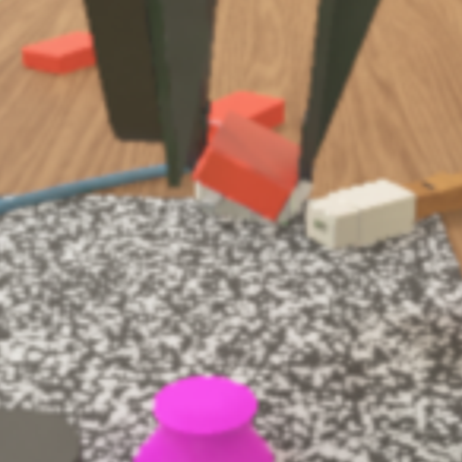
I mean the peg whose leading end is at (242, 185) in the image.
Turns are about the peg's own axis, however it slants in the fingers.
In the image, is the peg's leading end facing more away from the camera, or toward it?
toward
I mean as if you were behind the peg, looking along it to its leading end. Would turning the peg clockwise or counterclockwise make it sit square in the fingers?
clockwise
